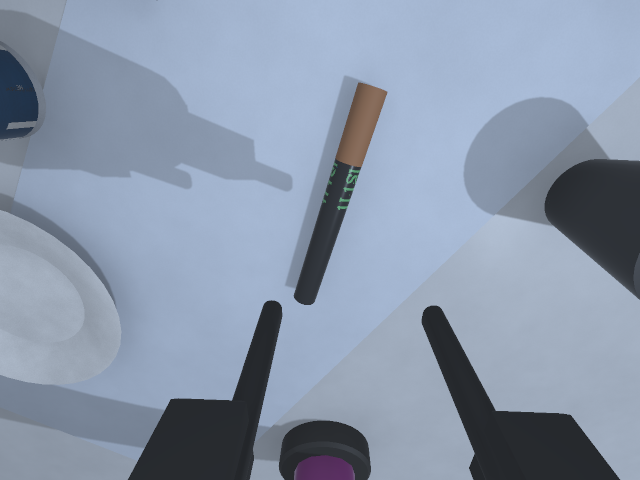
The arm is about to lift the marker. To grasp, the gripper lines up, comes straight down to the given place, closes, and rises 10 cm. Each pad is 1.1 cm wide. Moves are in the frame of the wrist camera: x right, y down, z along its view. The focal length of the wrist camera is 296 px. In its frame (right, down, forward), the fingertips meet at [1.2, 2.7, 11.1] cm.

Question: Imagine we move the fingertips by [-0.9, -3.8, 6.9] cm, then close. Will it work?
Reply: No.

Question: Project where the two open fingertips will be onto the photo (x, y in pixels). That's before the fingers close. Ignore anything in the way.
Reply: [281, 220] and [367, 223]

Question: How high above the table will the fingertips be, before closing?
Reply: 1.6 cm
